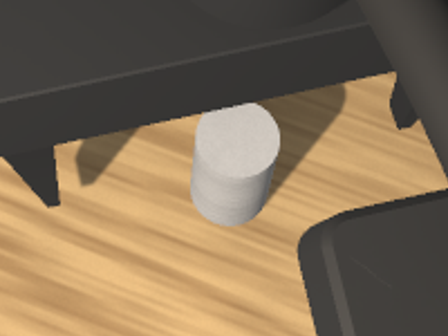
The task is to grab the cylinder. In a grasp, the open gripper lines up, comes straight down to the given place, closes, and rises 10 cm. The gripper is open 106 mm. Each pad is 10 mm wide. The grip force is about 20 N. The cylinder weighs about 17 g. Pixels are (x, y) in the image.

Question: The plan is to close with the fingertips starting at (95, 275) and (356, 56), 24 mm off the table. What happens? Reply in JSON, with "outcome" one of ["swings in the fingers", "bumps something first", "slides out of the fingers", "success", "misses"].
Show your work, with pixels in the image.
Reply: Way in: clear.
The fingers overlap it by 17 mm from their tips.
Width at the pads: 23 mm
Once gripped, the pads press on it head-on.
Weight: about 17 g
Center of mass: (233, 164), 0 mm horizontally from the middle of where it's gripped
The pads can hold that.
Answer: {"outcome": "success"}
